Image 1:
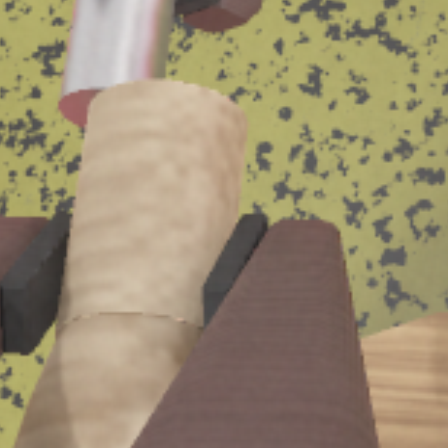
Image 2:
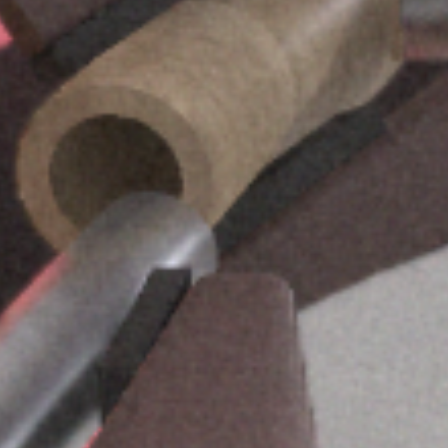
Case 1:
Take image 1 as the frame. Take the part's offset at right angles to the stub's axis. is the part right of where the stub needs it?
yes
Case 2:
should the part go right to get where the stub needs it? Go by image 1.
no
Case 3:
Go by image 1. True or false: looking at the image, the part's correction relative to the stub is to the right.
False
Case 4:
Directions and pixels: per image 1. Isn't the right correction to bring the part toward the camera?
No
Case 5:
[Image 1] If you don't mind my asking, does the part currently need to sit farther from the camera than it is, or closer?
farther
